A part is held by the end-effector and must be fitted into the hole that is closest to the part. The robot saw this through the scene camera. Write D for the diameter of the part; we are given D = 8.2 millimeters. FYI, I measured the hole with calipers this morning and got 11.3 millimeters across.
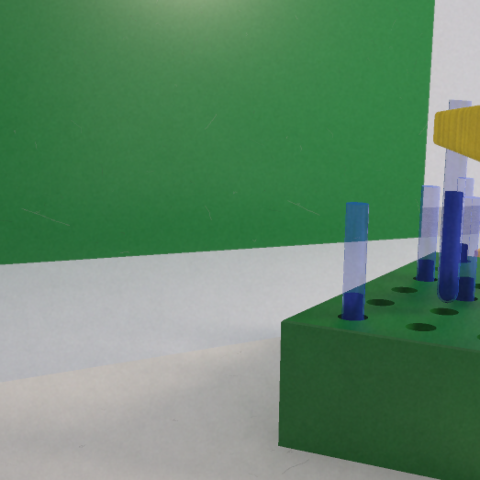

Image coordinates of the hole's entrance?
x=444, y=311
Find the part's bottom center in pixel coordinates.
x=446, y=302
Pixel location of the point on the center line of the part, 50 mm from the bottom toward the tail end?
x=455, y=172
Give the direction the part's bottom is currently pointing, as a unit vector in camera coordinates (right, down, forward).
[-0.06, 0.97, 0.24]
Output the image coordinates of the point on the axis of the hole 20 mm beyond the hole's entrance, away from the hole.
x=447, y=260
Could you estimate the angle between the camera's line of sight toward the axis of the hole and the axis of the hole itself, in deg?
76 deg
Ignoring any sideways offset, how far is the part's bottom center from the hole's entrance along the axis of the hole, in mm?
4 mm
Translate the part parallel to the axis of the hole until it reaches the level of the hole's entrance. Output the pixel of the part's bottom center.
x=446, y=312
